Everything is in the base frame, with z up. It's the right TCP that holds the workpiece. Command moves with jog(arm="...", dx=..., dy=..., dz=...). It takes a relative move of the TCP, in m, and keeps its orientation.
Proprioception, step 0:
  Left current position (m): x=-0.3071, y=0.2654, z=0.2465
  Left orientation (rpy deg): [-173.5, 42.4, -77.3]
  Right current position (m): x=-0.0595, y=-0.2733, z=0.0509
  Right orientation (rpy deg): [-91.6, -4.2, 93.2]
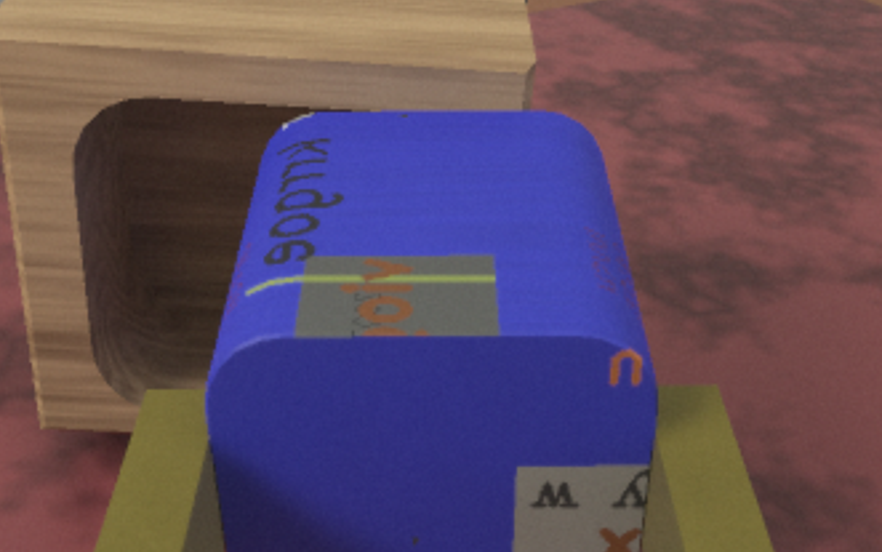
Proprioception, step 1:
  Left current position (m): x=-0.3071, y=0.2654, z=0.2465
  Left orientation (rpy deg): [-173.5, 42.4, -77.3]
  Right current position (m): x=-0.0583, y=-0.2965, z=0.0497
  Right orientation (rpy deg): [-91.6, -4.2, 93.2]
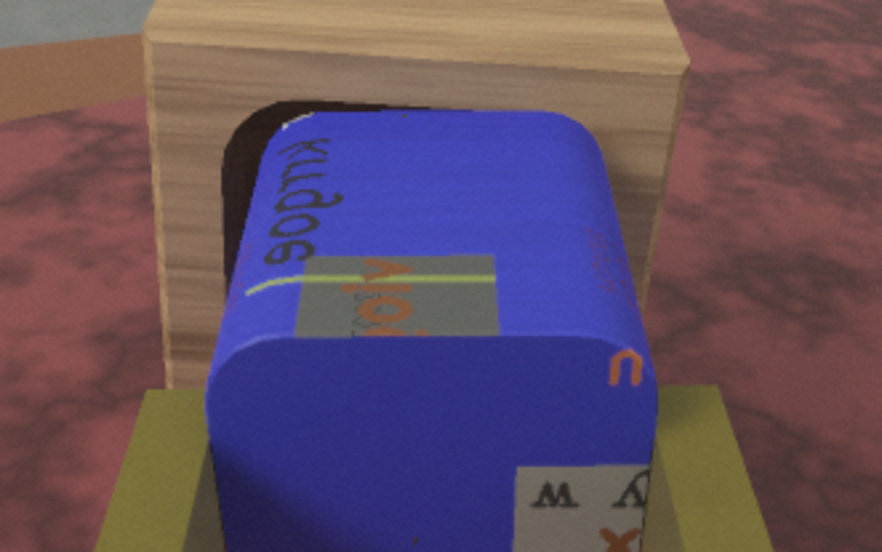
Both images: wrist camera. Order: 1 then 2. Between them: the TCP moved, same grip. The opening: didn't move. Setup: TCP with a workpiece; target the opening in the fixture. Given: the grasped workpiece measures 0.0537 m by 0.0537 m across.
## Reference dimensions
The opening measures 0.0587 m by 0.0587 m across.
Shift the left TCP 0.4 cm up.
jog(arm="left", dx=0.0000, dy=0.0000, dz=0.0040)
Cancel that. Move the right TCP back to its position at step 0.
jog(arm="right", dx=-0.0012, dy=0.0232, dz=0.0012)
